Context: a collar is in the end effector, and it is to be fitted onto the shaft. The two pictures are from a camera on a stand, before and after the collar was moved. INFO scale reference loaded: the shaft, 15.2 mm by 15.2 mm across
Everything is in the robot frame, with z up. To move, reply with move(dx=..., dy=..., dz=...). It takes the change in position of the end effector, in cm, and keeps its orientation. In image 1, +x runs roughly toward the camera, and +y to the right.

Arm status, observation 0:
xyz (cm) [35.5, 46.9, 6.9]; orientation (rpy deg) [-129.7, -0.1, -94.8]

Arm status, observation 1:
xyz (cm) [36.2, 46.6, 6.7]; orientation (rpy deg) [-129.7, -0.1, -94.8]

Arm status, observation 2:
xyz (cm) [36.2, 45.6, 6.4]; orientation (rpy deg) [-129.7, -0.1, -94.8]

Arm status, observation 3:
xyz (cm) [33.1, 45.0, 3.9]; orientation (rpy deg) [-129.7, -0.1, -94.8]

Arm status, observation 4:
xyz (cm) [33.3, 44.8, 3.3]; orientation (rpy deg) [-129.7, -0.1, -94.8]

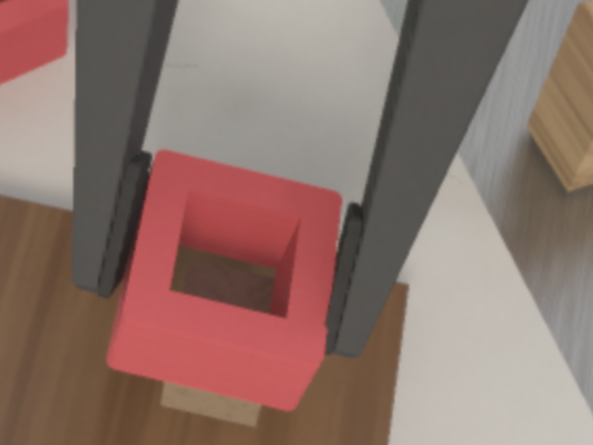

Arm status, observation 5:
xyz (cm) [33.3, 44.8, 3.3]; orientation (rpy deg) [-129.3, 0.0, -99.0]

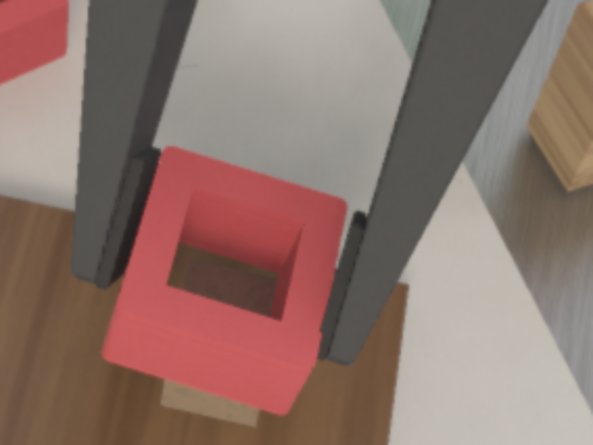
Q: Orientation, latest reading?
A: [-129.3, 0.0, -99.0]
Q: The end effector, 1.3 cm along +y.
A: move(dx=0.0, dy=1.3, dz=0.0)
